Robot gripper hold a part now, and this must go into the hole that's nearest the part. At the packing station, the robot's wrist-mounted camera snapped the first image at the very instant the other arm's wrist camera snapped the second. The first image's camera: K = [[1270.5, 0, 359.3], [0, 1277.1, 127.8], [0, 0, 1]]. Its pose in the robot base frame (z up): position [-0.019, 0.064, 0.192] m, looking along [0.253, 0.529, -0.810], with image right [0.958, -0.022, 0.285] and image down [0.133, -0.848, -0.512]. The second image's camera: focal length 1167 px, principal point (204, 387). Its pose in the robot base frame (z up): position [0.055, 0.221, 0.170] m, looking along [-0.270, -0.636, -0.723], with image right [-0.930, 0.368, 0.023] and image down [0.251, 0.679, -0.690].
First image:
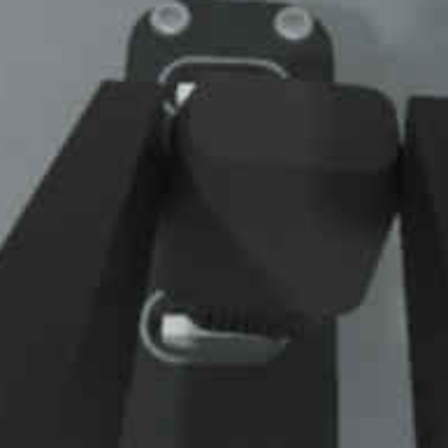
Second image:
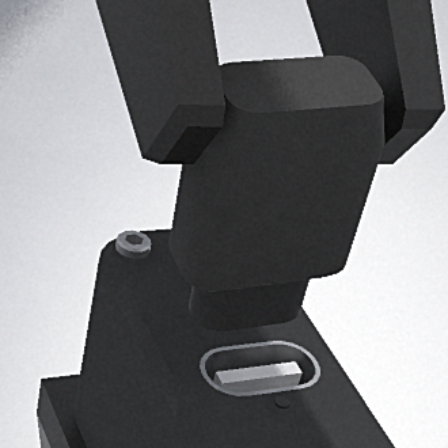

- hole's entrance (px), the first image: (215, 323)
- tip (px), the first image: (252, 304)
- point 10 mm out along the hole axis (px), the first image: (217, 286)
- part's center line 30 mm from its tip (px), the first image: (289, 145)
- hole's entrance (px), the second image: (260, 367)
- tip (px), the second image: (245, 307)
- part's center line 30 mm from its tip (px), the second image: (292, 112)
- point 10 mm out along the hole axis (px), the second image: (278, 310)
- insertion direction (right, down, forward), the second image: [-0.19, 0.72, 0.66]
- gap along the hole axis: 9.5 mm
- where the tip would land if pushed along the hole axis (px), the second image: (229, 362)
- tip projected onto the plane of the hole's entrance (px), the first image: (249, 339)
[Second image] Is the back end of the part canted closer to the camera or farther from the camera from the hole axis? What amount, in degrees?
closer, 6 degrees
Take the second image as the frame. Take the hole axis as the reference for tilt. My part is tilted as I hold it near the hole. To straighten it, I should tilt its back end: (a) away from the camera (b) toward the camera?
a
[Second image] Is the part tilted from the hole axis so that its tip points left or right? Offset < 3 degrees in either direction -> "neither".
neither
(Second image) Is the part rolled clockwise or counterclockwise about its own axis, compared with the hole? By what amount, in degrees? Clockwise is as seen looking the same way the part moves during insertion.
clockwise, 2 degrees
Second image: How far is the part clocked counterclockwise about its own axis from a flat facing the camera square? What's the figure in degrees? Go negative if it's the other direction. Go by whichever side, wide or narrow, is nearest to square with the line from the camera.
30
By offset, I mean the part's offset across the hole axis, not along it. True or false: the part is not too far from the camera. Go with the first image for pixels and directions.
True
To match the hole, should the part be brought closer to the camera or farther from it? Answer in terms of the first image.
Farther
